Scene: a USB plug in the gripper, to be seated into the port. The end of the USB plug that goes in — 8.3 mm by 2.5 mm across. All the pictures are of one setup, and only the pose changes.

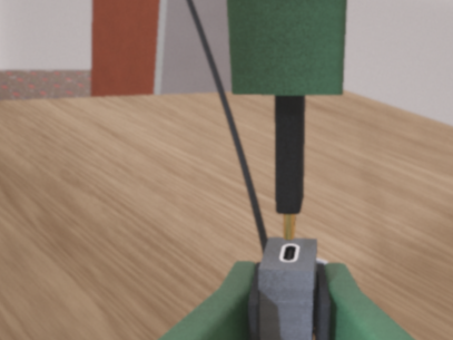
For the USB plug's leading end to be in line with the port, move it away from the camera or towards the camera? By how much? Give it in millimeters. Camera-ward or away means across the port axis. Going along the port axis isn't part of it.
0.0 mm
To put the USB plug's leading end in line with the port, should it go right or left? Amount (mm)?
0.0 mm
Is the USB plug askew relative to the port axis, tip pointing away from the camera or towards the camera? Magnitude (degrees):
0°
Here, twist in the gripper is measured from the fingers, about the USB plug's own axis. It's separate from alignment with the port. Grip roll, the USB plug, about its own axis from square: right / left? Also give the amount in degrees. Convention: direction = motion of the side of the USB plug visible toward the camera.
0°
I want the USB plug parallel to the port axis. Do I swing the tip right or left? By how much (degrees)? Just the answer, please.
0°
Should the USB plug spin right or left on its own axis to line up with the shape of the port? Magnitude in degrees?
0°
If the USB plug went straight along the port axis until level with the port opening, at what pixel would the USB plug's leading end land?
[289, 252]
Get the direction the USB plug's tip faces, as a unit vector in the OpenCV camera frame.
[0.02, 0.91, 0.42]
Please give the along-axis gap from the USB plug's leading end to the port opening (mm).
5.0

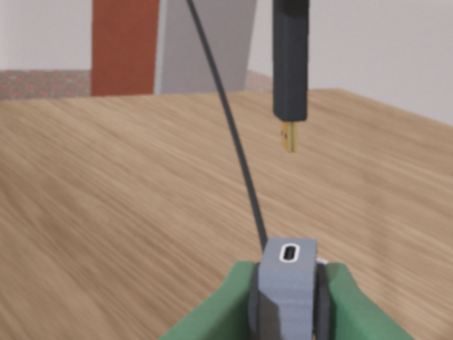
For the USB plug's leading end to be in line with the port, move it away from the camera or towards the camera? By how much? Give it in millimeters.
4.1 mm towards
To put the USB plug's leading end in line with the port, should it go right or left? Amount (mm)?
0.2 mm right
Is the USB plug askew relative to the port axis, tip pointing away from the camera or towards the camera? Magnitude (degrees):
1° towards
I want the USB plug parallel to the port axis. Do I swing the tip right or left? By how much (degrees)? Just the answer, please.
0°
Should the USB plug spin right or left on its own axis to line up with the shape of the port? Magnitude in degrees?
19° left
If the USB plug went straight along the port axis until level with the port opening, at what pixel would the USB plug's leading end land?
[288, 245]
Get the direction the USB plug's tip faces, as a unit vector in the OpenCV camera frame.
[0.01, 0.92, 0.40]
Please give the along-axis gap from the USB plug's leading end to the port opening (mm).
24.3

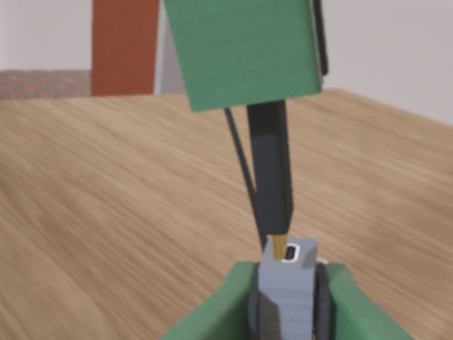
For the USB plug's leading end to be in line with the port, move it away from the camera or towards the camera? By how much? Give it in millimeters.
13.3 mm away
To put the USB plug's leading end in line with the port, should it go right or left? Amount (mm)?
2.0 mm right
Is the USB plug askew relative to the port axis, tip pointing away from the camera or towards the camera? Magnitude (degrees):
6° away
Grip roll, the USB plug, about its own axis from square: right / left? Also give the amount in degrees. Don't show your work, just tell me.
0°
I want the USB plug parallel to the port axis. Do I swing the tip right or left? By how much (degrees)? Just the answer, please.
5° left
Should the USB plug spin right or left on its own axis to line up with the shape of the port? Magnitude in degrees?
1° right
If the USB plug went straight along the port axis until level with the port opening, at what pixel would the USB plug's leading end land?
[280, 279]
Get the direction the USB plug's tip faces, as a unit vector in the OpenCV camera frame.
[0.10, 0.85, 0.51]
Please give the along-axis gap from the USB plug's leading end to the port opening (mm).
6.9
